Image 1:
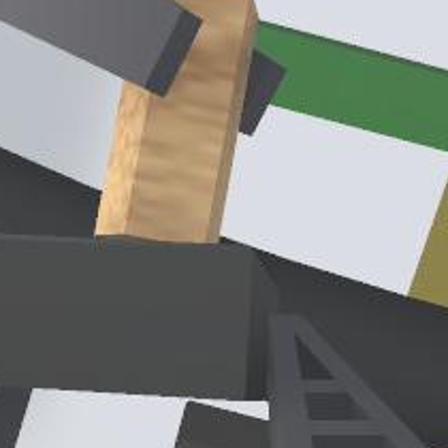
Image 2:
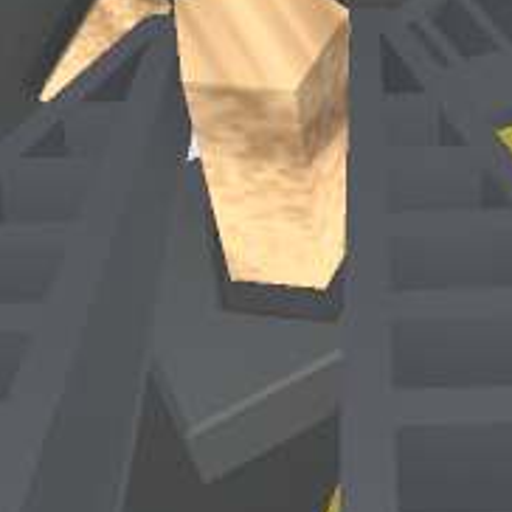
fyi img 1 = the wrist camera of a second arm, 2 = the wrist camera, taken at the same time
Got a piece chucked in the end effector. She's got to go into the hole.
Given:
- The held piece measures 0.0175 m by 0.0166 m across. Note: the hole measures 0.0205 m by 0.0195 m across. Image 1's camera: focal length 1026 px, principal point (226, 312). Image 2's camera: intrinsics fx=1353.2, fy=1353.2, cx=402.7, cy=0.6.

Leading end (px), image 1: (157, 245)
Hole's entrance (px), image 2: (289, 242)
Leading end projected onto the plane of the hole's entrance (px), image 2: (291, 239)
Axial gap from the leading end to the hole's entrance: 2.9 mm
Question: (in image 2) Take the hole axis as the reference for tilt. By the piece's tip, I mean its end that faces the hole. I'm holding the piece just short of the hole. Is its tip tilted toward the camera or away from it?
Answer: Toward the camera.
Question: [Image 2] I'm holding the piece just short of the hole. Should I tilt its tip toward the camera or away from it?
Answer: Away from the camera.
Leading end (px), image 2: (290, 227)
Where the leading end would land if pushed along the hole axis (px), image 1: (156, 266)
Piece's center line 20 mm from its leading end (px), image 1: (183, 105)
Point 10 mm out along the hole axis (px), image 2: (284, 202)
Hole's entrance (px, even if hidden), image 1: (155, 267)
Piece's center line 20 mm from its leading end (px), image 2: (271, 123)
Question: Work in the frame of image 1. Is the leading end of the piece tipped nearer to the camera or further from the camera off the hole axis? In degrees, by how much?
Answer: 2 deg further
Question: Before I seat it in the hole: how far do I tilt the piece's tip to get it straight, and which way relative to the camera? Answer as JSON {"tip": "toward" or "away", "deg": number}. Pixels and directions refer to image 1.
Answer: {"tip": "toward", "deg": 2}
